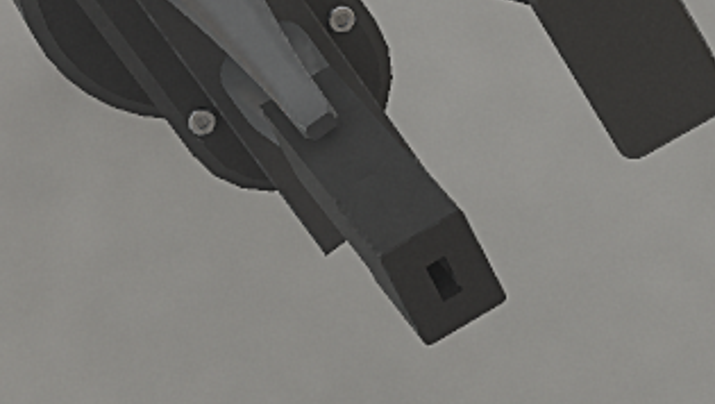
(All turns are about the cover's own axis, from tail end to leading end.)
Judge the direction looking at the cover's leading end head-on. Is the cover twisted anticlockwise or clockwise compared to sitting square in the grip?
clockwise

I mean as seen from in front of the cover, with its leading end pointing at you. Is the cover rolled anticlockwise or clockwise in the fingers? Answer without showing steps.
clockwise

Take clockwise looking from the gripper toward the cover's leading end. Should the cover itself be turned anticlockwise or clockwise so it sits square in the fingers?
clockwise
